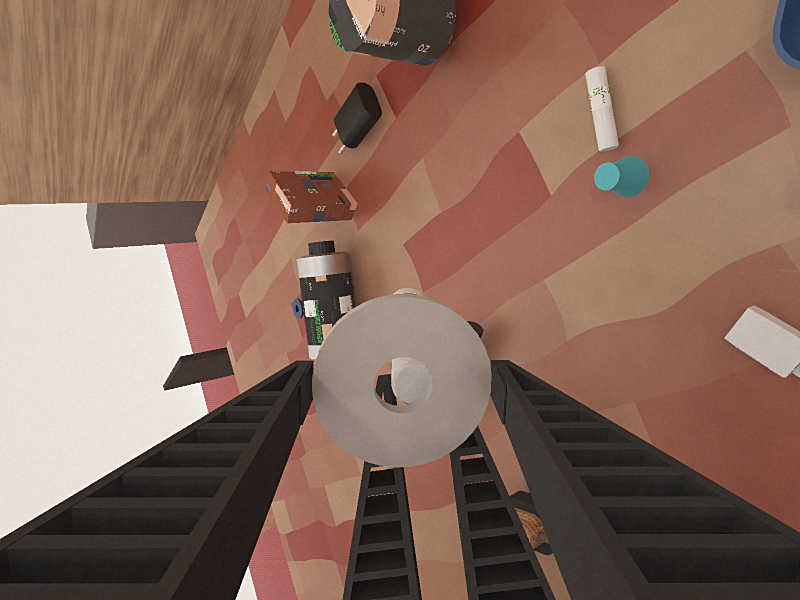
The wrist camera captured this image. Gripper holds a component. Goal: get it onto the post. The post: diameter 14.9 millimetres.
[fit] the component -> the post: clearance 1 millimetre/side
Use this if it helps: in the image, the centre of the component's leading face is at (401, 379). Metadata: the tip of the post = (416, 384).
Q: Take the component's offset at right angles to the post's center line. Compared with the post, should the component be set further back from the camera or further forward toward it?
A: Further back
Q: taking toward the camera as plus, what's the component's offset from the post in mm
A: +4 mm
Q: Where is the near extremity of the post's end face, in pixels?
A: (414, 365)
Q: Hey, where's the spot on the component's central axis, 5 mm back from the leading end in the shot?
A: (403, 385)
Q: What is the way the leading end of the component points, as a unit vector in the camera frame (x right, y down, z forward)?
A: [-0.08, -0.21, 0.97]
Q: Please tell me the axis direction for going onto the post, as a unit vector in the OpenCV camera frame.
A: [-0.01, -0.23, 0.97]
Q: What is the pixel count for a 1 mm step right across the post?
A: 3.3
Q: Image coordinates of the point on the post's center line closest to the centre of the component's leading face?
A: (416, 391)
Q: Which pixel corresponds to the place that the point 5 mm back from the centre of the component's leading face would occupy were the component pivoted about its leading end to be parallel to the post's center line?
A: (401, 385)
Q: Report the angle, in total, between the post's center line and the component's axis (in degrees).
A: 4
